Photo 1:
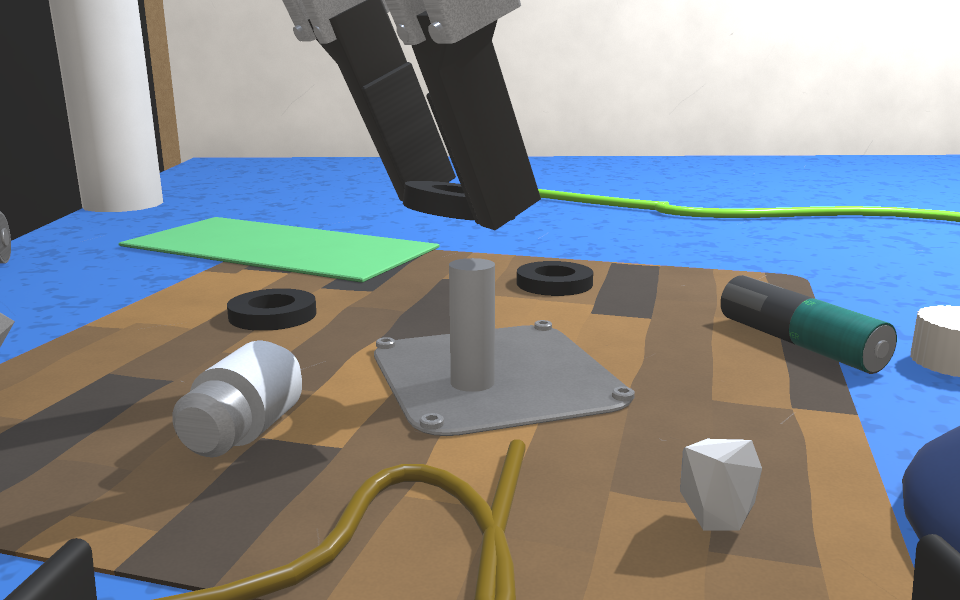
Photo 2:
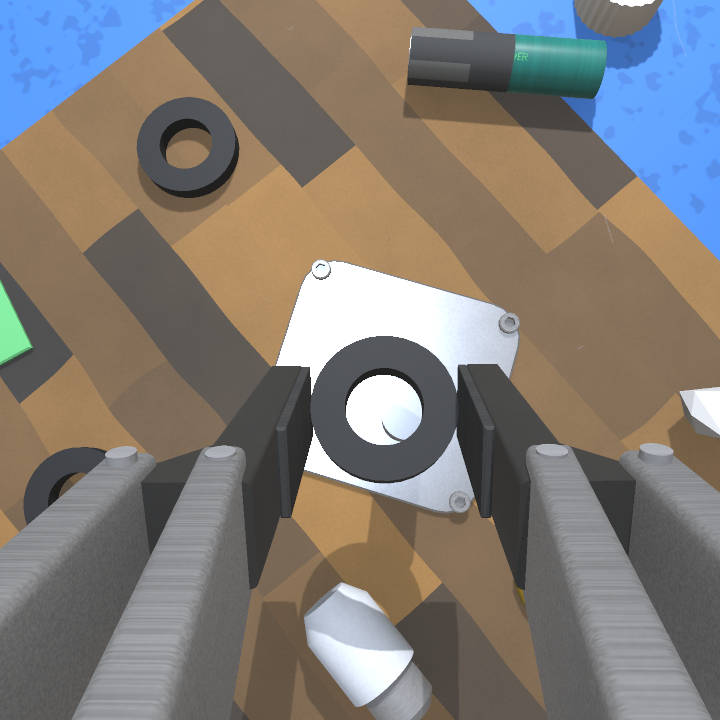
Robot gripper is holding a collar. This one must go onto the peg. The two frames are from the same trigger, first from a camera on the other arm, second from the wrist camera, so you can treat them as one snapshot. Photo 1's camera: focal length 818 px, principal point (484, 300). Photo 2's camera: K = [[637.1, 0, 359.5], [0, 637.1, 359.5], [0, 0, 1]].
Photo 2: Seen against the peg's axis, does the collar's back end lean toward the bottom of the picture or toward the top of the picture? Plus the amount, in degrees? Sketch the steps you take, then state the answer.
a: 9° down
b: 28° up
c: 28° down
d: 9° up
Bottom at (383, 411)
10 mm back along its center line: (384, 402)
If it were straight, that would be at (383, 408)
The difference has a component of 6.3 px toward the top of the picture
At about 4.34 px/mm, that's 6.3 / 4.34 = 1.5 mm
Its back end leans asin(1.5 / 10) = 9° that way, so its bottom points toward the bottom of the picture
Final answer: d
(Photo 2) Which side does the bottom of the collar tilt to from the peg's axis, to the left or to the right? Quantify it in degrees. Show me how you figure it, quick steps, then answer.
Bottom at (383, 411)
10 mm back along its center line: (384, 402)
If it were straight, that would be at (383, 408)
The difference has a component of 0.6 px to the right
At about 4.35 px/mm, that's 0.6 / 4.35 = 0.1 mm
Its back end leans asin(0.1 / 10) = 1° that way, so its bottom points to the left
Final answer: 1° left
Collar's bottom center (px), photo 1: (459, 211)
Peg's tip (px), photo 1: (472, 264)
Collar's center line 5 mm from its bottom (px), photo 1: (461, 194)
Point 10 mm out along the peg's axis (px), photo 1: (471, 232)
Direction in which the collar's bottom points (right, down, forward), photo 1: [-0.13, 0.96, 0.24]
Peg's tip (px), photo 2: (407, 413)
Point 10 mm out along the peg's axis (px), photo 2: (408, 411)
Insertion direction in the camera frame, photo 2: [0.04, 0.14, 0.99]
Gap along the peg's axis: 15.6 mm
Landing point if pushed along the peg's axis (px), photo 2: (384, 415)
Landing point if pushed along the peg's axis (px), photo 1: (459, 260)
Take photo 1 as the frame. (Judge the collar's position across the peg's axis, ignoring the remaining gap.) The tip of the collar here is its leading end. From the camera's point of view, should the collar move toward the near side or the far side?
Toward the near side.
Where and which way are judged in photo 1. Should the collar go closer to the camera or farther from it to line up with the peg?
Closer
